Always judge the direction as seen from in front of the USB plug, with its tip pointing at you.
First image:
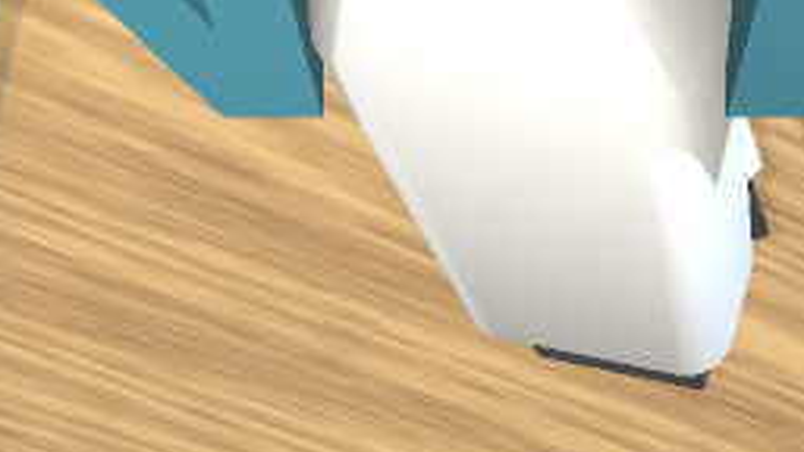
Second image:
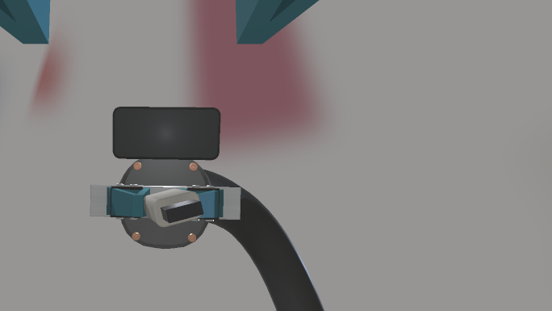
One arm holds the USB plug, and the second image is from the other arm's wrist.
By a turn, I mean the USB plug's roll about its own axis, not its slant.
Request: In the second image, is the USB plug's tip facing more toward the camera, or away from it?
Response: Toward

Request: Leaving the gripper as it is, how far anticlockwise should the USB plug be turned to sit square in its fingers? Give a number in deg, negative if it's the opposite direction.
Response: -15
